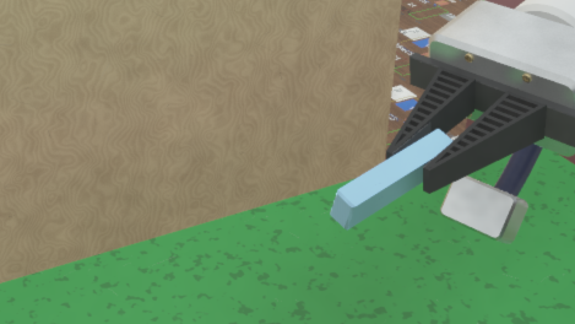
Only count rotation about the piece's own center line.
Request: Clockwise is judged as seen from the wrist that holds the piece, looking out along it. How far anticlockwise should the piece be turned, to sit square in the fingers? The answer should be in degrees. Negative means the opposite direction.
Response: -18

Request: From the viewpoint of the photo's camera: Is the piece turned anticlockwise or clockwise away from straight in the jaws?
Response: clockwise

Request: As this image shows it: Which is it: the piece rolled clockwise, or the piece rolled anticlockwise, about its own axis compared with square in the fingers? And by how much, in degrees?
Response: clockwise, 18 deg

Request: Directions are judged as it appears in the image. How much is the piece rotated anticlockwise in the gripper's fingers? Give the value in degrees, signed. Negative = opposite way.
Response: -18
